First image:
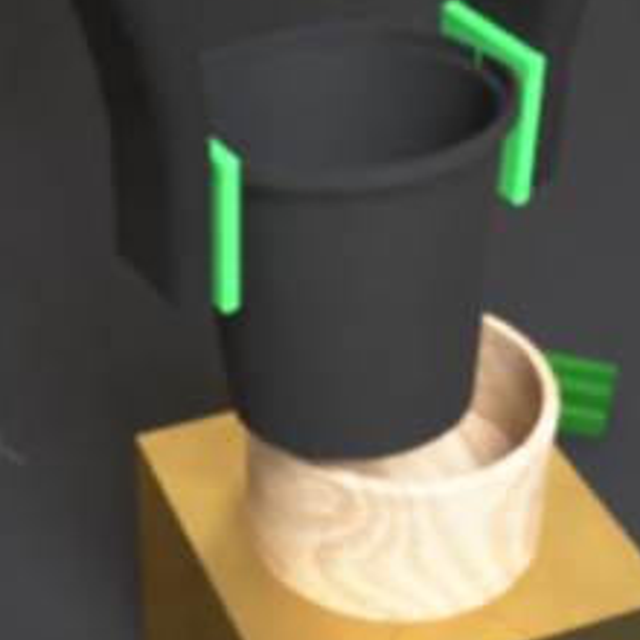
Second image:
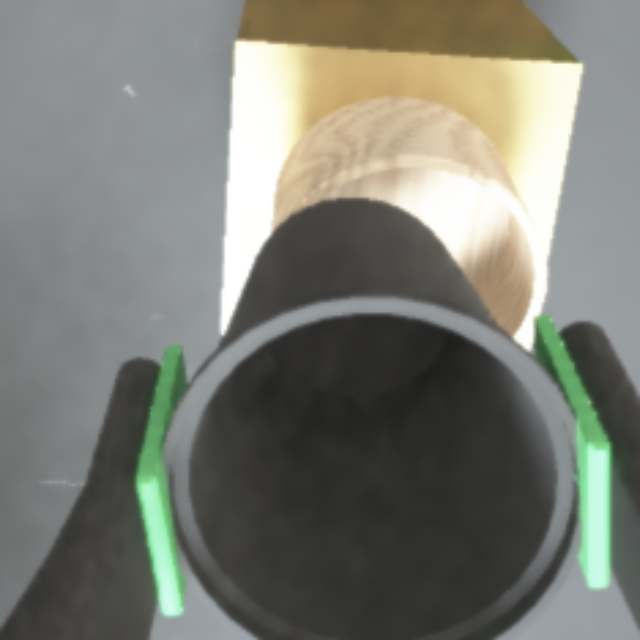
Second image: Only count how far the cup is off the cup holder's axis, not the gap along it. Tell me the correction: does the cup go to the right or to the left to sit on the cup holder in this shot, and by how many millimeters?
To the right, 7.8 millimeters
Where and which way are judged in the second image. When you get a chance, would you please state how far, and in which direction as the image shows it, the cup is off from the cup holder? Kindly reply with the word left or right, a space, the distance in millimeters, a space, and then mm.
left 7.8 mm
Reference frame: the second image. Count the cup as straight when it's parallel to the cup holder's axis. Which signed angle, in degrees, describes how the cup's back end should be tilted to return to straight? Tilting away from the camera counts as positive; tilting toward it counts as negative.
+8°
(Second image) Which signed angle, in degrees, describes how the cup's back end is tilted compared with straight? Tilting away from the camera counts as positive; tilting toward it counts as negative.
-8°
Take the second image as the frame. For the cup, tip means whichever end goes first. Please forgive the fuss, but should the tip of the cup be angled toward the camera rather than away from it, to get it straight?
Yes
